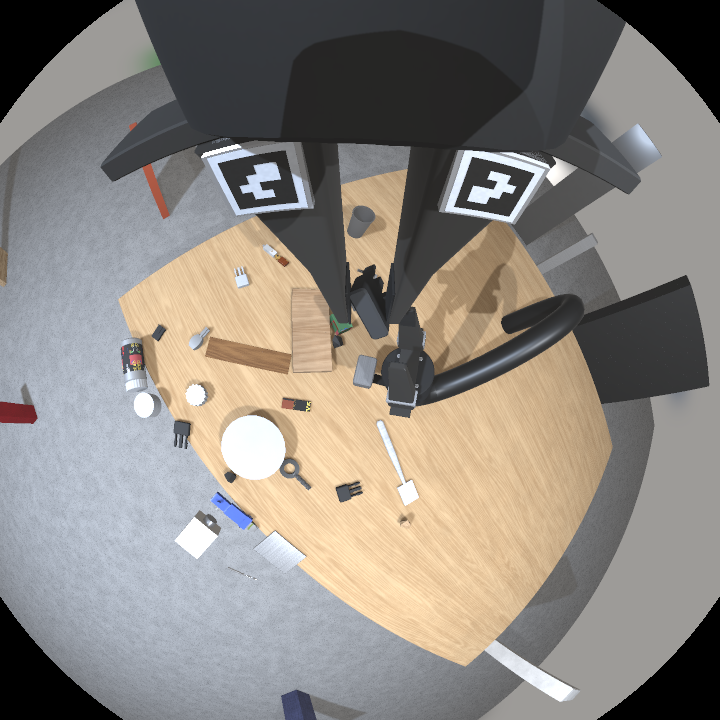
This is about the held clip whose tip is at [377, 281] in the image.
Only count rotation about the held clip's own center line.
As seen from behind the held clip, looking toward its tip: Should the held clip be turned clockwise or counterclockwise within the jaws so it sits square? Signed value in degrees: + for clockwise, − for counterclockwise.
27.4
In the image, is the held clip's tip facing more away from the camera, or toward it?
away
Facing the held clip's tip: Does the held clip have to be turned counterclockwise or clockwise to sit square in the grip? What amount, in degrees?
counterclockwise, 27.4°
